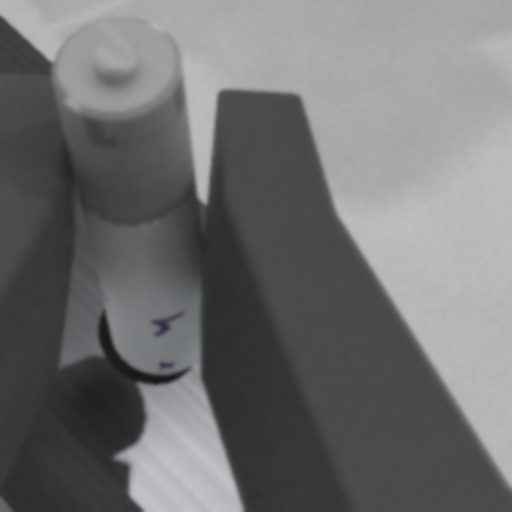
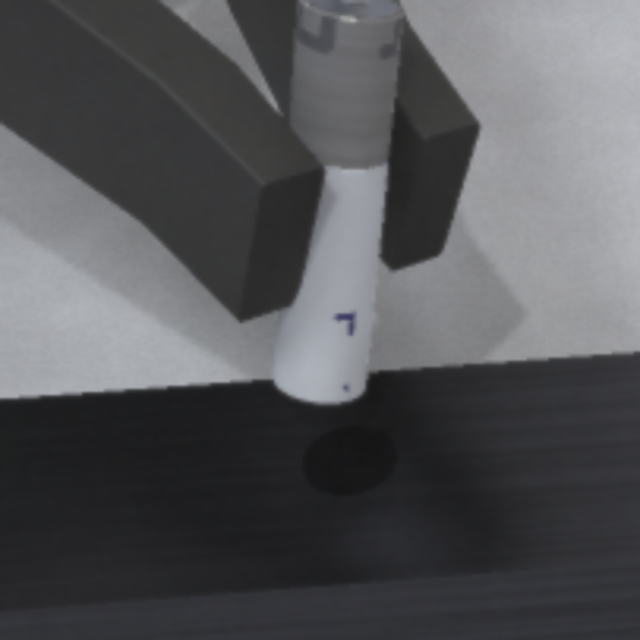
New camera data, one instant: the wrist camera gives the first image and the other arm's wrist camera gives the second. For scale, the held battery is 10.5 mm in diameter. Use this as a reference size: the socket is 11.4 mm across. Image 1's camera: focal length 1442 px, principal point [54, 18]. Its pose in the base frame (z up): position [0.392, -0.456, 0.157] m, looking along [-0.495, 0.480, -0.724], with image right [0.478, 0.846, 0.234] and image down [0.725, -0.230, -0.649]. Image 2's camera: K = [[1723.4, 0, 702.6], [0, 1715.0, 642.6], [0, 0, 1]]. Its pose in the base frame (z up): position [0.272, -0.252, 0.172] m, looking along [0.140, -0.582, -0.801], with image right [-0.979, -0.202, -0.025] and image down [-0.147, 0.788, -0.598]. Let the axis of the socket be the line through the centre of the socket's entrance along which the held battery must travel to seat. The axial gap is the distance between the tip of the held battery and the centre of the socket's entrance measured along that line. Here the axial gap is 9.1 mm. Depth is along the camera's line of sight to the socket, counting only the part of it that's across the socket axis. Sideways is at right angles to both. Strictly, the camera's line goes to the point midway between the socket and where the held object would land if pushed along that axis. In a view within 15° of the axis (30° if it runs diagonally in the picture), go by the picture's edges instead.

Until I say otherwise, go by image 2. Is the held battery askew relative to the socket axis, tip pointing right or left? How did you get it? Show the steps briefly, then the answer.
Tip at [319, 383]
30 mm back along its center line: [340, 134]
If it were straight, that would be at [259, 171]
The difference has a component of 89.1 px right
At about 9.77 px/mm, that's 89.1 / 9.77 = 9.1 mm
Its upper end leans asin(9.1 / 30) = 18° that way, so its tip points left
Answer: left

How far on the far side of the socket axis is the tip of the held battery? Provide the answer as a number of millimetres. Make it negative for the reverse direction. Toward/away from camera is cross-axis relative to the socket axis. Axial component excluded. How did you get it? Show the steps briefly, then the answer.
Image 2: tip at [319, 383], socket at [350, 459]
Image 1: tip at [162, 328], socket at [147, 337]
Let g be the gap along the axis, d the offset away from image 2's camera, and s the offset to the right in image 2
s ≈ -1.0 mm
In image 2 it looks 9.4 mm out along the axis: 0.7 g + 0.71 d = 9.4
In image 1 it looks 1.6 mm out along the axis: 0.56 g - 0.83 d + 0.03 s = 1.6
Solving: g = 9.2 mm, d = 4.2 mm
Answer: 4.2

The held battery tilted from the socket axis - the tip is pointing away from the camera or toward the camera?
toward

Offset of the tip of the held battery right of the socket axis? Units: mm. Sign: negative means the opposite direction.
-1.0
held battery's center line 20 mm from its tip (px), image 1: [144, 224]
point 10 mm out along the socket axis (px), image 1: [174, 290]
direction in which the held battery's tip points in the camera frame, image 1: [0.14, 0.64, 0.75]
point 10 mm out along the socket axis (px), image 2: [333, 400]
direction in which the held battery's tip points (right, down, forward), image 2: [-0.20, 0.80, 0.57]
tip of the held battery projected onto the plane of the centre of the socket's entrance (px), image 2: [334, 437]
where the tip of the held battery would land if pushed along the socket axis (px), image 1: [138, 370]

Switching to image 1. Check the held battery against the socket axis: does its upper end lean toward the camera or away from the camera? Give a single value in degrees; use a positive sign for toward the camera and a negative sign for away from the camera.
12

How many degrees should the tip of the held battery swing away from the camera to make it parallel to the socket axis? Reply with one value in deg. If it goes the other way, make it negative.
-12
